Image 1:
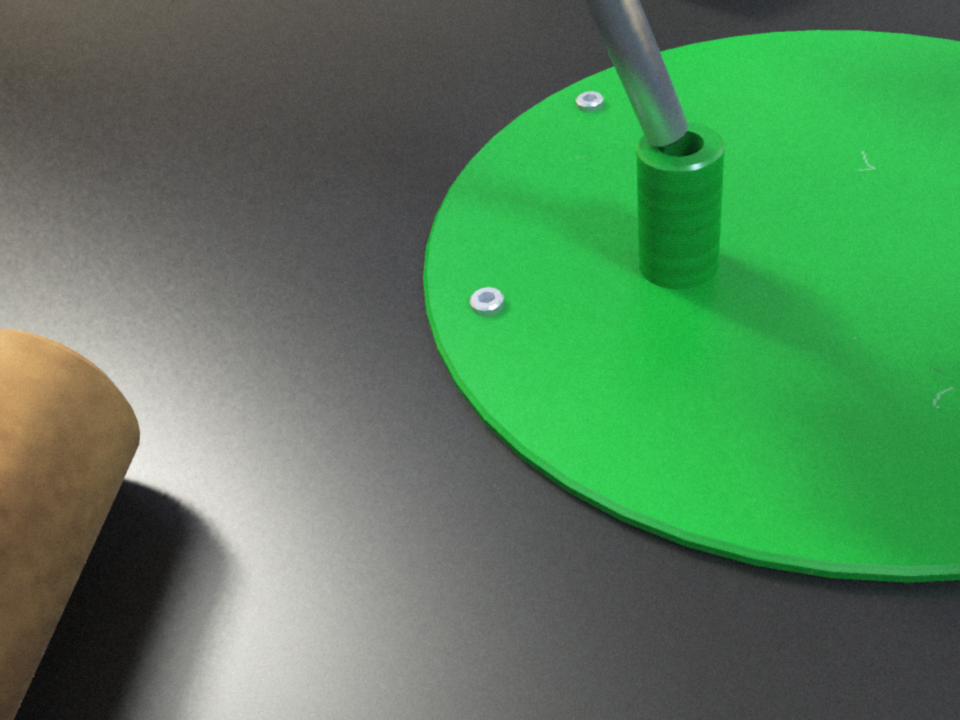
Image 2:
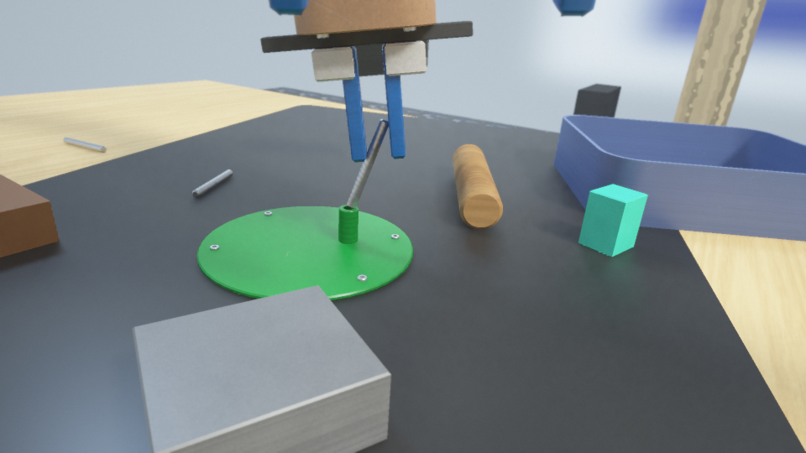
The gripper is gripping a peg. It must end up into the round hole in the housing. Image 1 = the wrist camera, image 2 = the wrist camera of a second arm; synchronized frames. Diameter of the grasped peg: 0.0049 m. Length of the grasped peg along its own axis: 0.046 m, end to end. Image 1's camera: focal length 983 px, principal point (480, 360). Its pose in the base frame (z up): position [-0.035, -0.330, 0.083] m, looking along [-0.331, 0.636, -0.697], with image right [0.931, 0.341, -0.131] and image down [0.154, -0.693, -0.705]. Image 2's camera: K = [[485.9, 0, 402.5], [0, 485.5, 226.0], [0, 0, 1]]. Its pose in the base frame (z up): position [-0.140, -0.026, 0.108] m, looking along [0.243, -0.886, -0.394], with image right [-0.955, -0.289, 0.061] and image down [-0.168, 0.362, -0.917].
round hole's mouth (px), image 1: (680, 143)
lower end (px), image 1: (669, 136)
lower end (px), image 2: (350, 206)
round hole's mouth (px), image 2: (348, 207)
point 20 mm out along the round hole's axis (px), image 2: (349, 168)
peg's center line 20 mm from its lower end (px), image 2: (365, 170)
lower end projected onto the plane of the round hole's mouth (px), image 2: (350, 208)
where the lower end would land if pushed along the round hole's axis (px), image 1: (669, 142)
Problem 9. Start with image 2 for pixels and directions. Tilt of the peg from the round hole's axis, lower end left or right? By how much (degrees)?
19 deg left
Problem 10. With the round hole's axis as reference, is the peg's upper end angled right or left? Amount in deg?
19 deg right
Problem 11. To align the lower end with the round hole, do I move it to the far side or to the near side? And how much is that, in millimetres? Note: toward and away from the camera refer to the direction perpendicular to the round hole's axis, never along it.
0.5 mm to the far side
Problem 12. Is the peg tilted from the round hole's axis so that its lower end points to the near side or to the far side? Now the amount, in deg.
0 deg
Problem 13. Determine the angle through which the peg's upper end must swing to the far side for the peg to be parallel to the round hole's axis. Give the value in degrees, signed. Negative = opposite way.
0
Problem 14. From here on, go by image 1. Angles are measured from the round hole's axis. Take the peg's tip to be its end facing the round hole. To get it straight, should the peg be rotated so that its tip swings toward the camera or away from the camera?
Toward the camera
